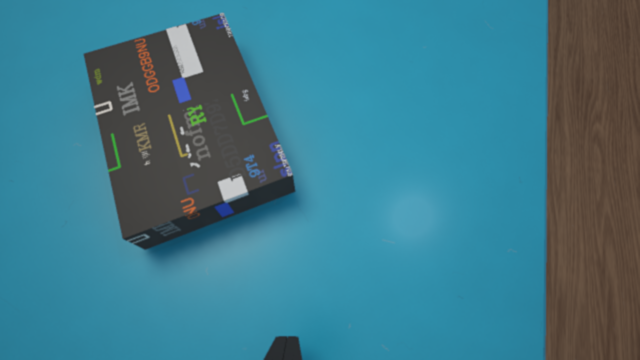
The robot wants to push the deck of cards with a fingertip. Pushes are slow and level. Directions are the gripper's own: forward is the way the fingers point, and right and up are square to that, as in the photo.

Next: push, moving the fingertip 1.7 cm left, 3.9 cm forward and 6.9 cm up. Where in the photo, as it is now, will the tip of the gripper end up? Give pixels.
[252, 143]

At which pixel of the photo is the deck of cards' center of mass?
[187, 121]

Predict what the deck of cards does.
It slides, and turns counterclockwise by about 15° (seen from above).
